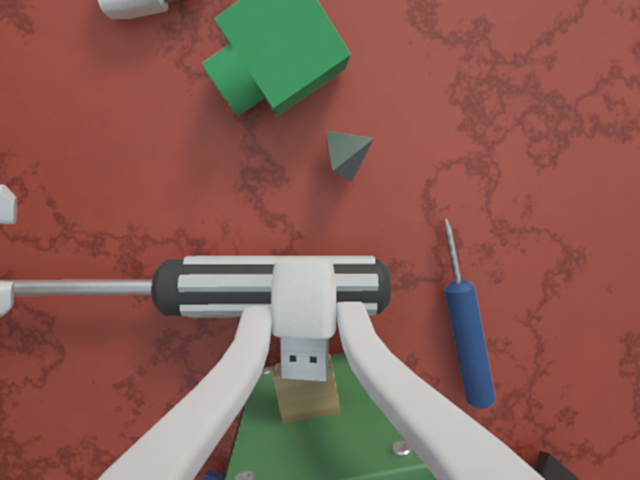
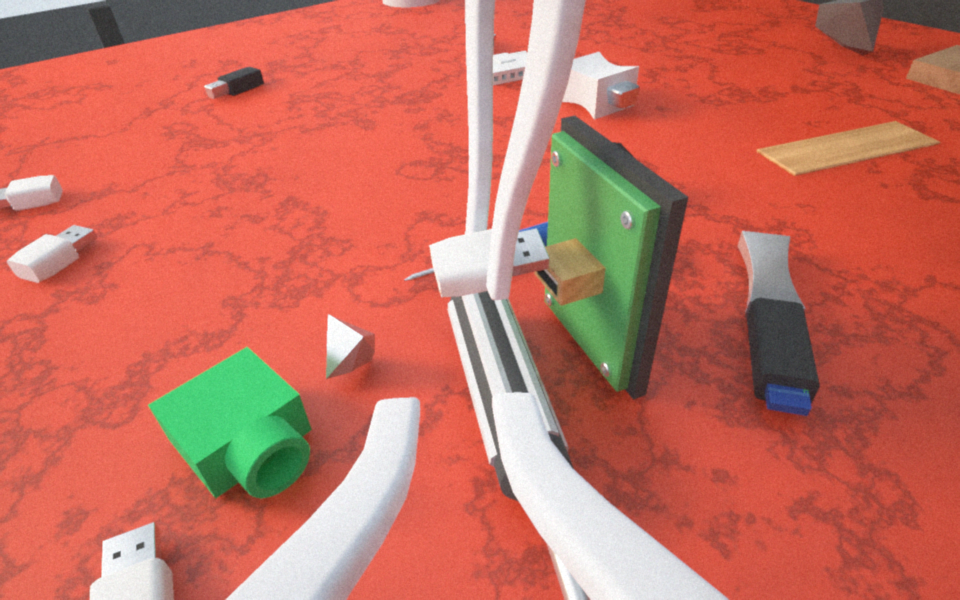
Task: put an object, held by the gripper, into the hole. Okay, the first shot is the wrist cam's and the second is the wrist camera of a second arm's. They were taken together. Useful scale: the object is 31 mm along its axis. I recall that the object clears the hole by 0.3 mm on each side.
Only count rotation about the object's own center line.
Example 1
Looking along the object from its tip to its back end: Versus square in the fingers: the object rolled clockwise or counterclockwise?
counterclockwise

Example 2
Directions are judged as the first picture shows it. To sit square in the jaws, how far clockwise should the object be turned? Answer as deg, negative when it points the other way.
-13
